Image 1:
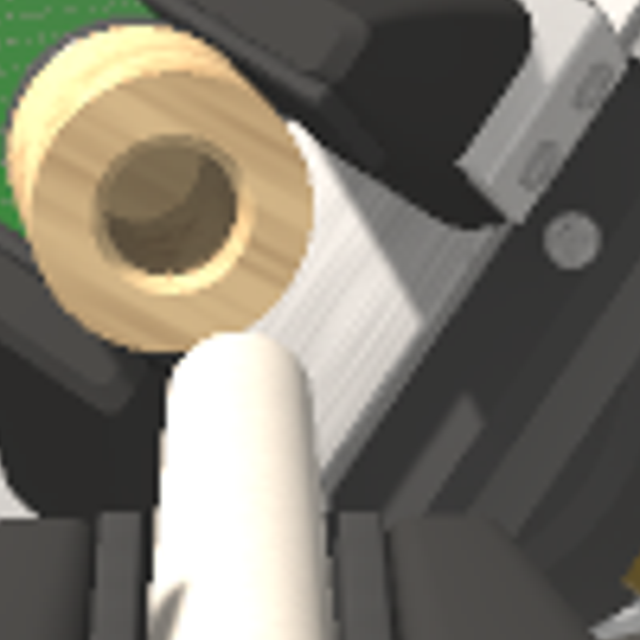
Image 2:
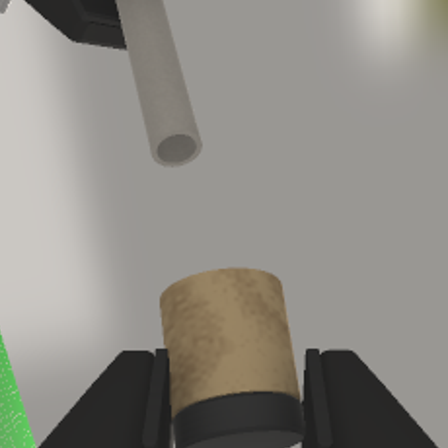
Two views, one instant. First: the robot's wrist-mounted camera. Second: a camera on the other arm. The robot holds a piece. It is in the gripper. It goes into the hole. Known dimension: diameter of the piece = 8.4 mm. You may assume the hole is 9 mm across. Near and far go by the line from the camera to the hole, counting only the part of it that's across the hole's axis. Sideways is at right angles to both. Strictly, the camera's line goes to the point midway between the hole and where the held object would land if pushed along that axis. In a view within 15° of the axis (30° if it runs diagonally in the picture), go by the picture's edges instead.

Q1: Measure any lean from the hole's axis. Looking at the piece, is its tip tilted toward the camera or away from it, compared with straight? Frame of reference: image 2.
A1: toward

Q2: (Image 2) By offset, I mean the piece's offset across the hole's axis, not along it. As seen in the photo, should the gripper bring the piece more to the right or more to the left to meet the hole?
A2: It should bring it more to the right.

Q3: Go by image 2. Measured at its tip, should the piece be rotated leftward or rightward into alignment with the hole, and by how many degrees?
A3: Leftward, 5.5°

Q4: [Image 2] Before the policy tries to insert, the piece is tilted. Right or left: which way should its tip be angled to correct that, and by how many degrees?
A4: Left, 5.5 degrees

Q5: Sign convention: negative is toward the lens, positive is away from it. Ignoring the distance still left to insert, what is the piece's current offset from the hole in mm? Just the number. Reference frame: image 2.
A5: -4

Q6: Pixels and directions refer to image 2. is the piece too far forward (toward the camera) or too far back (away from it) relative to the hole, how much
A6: too far forward, 4 mm

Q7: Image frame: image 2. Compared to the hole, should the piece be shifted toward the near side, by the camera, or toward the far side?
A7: Toward the far side, 4 mm.
